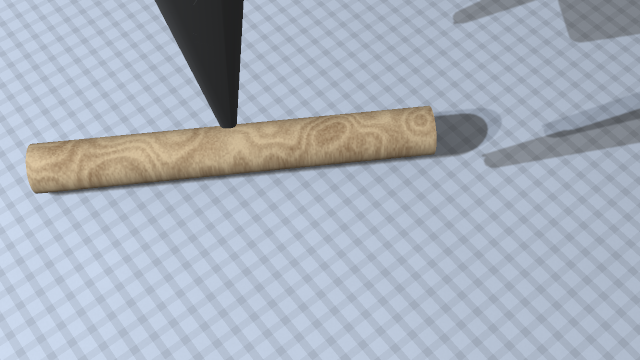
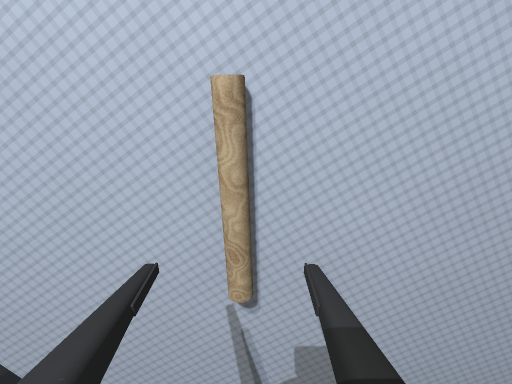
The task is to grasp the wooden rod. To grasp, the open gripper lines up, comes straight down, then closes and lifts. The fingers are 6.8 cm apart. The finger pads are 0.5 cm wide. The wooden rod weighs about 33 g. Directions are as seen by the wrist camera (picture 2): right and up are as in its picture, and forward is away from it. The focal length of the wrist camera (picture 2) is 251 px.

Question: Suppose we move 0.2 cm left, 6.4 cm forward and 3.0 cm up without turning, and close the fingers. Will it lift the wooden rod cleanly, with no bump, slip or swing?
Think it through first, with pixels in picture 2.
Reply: Open fingertips: (190, 198) and (284, 199)
Their height above the table: 0.7 cm
Way in: clear.
The fingers overlap it by 1.3 cm from their tips.
Width at the pads: 2.0 cm
Once gripped, the pads press on it head-on.
Weight: about 33 g
Center of mass: (235, 202), 0.2 cm horizontally from the middle of where it's gripped
The pads can hold that.
Answer: Yes

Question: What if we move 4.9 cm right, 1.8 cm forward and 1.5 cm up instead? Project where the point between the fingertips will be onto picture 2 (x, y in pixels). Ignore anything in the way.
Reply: (324, 228)

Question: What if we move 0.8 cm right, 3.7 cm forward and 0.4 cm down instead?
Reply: (250, 255)

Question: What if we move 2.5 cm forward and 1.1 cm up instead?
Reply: (235, 235)

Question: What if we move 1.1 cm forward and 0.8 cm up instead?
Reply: (233, 244)

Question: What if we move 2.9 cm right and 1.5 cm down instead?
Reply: (292, 299)

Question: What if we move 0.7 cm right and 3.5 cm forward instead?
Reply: (248, 250)

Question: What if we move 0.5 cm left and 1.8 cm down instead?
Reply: (222, 305)

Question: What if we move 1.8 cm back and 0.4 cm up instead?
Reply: (227, 270)
